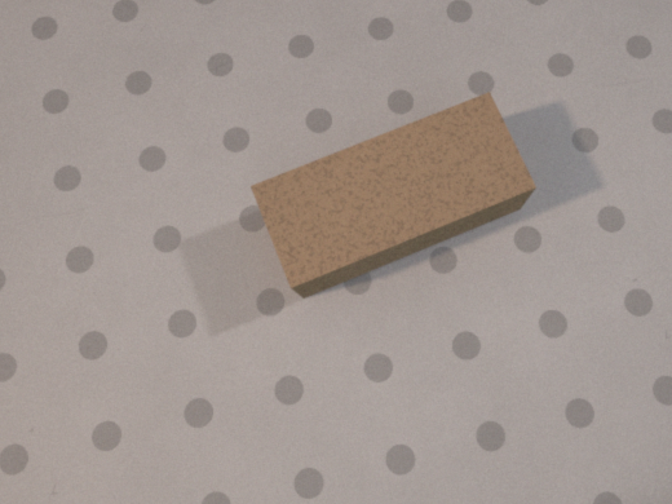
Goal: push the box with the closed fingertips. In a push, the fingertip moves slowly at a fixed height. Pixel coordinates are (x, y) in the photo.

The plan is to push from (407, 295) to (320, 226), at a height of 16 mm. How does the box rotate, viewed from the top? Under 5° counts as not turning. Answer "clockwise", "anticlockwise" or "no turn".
clockwise
